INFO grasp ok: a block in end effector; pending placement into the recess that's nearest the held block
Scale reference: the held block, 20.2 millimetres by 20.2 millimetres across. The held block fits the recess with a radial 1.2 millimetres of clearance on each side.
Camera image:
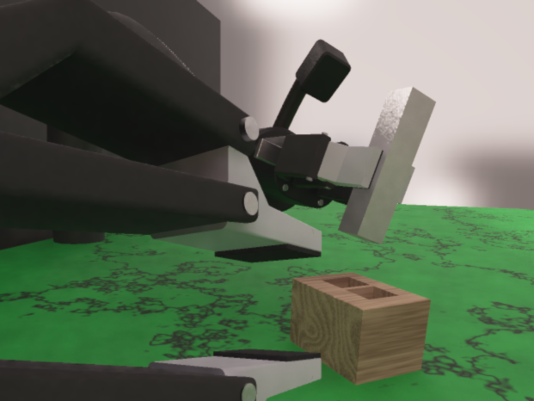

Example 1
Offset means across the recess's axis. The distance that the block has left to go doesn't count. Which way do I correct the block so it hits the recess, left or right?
left
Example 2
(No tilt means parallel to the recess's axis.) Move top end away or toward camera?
toward
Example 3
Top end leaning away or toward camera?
away
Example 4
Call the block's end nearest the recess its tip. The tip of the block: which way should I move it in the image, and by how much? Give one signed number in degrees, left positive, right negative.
-15°
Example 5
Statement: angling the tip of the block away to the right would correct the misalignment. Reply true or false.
true
